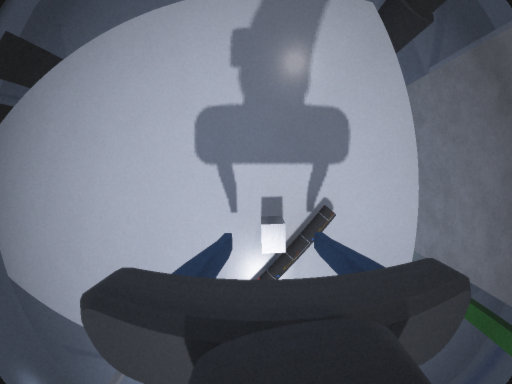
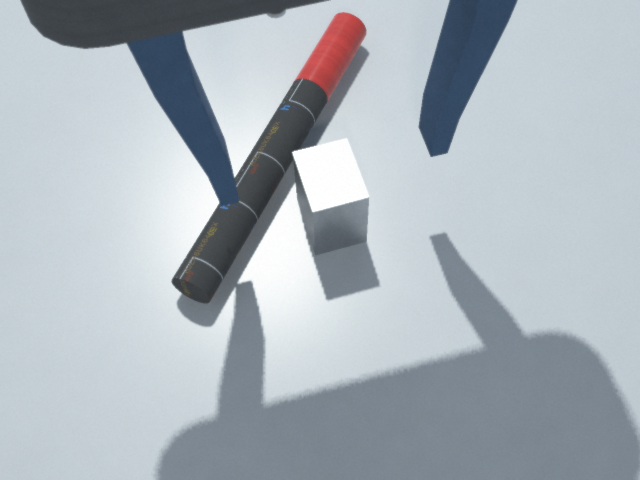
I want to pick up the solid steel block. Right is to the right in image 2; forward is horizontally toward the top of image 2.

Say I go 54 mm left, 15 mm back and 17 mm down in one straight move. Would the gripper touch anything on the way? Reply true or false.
true
